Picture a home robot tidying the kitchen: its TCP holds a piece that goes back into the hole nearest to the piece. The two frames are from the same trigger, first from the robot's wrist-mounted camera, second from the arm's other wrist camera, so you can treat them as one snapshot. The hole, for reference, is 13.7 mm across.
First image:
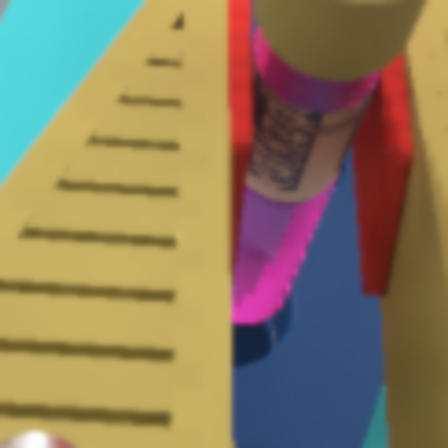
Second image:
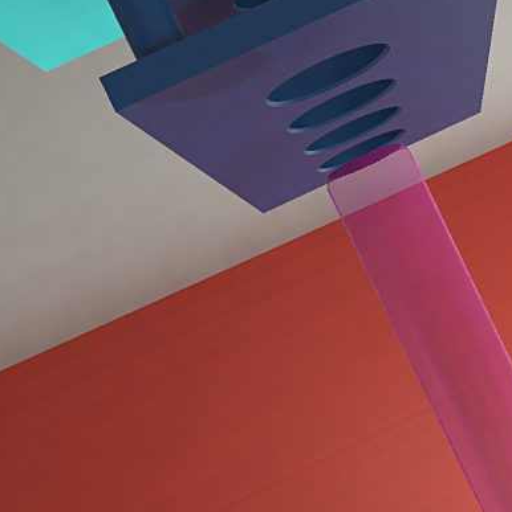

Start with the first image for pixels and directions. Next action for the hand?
It's lined up and straight, so slide it straight in.

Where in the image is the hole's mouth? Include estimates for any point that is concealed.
(231, 301)

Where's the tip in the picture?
(243, 278)

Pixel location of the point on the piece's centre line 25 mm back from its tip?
(266, 208)

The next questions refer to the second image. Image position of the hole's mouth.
(328, 75)

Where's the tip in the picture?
(364, 161)

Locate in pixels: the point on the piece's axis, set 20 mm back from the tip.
(445, 330)

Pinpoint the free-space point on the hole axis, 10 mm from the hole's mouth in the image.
(369, 160)

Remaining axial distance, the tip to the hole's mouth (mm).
9.9 mm

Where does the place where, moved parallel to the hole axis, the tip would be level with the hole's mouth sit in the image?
(324, 77)

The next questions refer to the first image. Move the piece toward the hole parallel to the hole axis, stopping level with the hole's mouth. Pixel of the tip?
(236, 301)

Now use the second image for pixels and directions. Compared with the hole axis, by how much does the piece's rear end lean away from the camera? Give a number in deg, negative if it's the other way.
0
